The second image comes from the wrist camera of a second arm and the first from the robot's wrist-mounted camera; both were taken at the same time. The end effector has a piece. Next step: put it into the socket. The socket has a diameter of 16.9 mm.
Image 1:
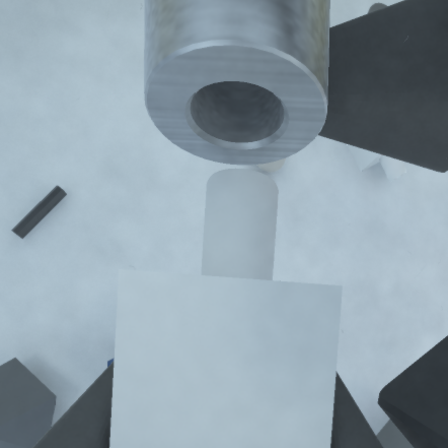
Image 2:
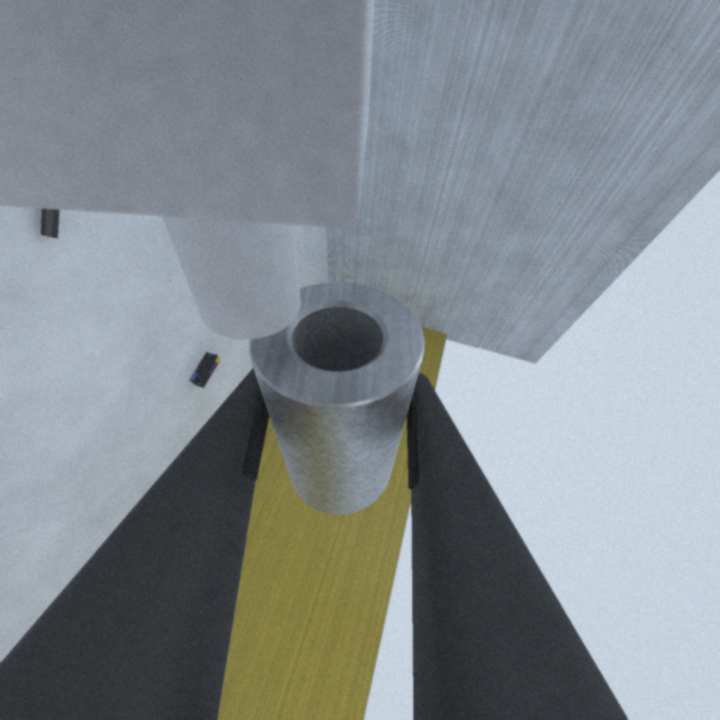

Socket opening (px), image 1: (237, 120)
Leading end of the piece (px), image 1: (243, 186)
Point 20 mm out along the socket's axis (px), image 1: (236, 233)
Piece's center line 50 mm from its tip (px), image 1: (228, 406)
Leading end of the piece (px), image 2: (252, 309)
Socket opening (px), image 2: (337, 332)
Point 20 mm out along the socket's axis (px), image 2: (335, 227)
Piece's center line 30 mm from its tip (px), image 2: (197, 75)
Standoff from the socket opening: 5.2 mm
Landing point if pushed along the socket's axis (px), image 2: (259, 331)
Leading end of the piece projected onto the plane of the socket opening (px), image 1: (243, 162)
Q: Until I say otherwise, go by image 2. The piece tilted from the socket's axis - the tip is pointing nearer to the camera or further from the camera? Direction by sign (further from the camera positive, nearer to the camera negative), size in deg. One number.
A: -3
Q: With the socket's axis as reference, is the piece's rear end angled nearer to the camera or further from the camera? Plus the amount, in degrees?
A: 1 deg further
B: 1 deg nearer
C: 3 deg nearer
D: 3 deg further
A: D
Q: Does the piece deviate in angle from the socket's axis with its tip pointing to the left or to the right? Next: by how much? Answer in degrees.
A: Left, 1 deg
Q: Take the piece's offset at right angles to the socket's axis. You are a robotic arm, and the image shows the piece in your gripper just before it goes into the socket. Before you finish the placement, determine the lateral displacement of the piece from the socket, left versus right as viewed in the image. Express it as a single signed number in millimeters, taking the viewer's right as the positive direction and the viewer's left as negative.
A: -14.0 mm
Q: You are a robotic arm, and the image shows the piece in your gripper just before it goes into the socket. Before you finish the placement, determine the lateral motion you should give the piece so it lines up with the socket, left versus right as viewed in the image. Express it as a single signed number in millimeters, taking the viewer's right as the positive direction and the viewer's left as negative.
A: +14.0 mm
